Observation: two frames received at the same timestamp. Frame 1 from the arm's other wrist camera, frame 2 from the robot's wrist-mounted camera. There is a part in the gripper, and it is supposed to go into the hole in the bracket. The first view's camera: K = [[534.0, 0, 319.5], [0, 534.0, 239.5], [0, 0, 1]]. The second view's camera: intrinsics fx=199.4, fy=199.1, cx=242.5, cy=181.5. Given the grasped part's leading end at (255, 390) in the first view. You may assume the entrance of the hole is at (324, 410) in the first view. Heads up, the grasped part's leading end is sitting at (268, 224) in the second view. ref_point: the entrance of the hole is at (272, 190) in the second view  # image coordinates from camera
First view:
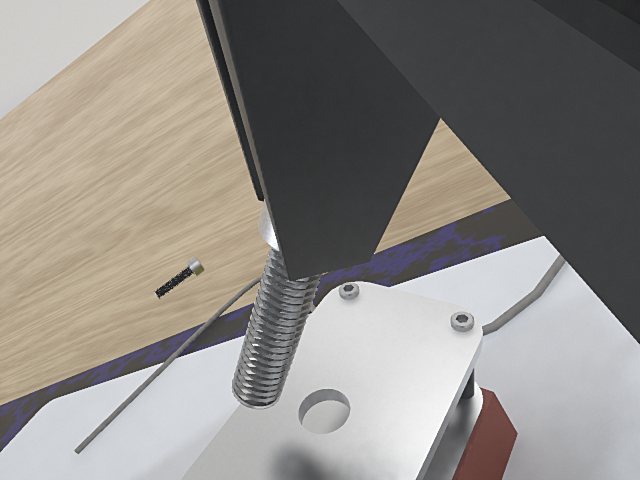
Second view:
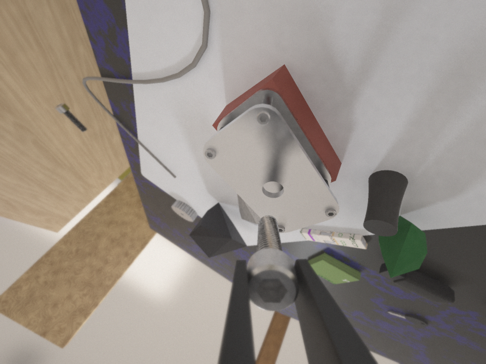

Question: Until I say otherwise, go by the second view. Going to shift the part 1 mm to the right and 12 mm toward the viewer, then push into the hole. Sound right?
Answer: No. Tilt the part's tail end 3.6 degrees to the left and 26.9 degrees away from the viewer, pivoting on its leading end. Then make that move, and slide it straight in.
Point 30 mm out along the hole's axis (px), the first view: (294, 309)
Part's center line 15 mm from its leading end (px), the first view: (273, 333)
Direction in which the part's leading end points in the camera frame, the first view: [-0.28, 0.83, 0.48]
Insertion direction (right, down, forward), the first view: [0.18, 0.79, 0.58]
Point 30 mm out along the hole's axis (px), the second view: (268, 238)
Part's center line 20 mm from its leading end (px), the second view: (269, 244)
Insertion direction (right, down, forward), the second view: [0.17, -0.62, 0.77]
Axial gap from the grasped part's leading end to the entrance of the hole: 13 mm
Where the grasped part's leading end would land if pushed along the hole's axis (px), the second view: (269, 205)
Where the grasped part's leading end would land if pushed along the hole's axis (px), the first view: (271, 430)
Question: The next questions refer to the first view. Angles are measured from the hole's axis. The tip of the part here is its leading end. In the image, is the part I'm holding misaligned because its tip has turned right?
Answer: No
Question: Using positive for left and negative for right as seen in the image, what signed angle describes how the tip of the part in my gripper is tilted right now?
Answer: 27.0°
